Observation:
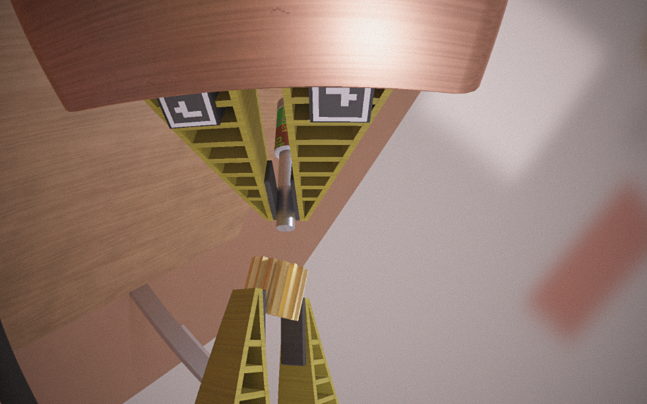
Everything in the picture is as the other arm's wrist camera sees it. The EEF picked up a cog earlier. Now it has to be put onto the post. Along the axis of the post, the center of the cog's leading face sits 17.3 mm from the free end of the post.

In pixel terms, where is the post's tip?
(285, 228)
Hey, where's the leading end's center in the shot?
(280, 265)
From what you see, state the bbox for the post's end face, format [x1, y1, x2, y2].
[276, 225, 294, 231]
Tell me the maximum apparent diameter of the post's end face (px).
19 px
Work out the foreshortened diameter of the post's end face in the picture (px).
6 px
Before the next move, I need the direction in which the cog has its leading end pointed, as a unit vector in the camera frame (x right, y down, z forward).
[0.19, -0.90, 0.40]
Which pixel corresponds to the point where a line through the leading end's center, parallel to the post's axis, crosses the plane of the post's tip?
(280, 225)
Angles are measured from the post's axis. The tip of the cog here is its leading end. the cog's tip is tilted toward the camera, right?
yes
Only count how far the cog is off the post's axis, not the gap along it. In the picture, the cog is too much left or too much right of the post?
Too much left
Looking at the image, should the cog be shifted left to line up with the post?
No
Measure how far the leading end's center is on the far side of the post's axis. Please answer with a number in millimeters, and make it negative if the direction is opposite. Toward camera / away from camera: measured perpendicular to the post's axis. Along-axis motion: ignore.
-3.0
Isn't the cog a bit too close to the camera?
Yes
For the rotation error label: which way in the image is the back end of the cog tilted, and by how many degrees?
Left, 12°
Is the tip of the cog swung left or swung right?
It's swung right.
